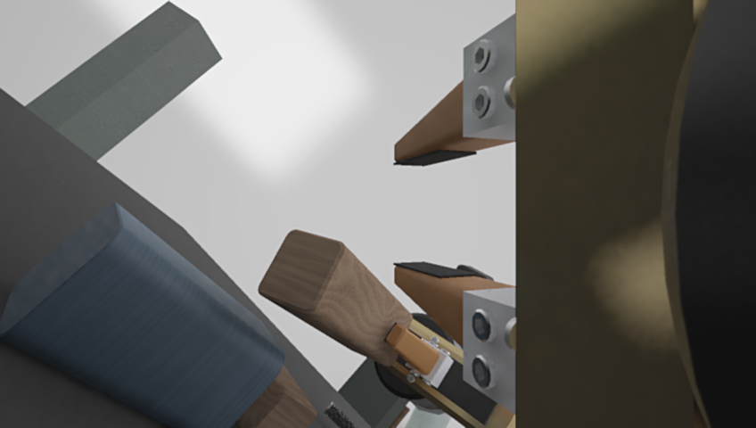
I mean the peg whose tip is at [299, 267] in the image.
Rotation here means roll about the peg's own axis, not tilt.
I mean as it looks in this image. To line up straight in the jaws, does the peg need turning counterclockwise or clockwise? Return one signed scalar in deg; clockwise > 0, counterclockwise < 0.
12.0
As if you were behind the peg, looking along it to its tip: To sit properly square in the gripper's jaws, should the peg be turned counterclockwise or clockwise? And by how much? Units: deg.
counterclockwise, 12.0 deg
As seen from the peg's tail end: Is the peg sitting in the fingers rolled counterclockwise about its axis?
no
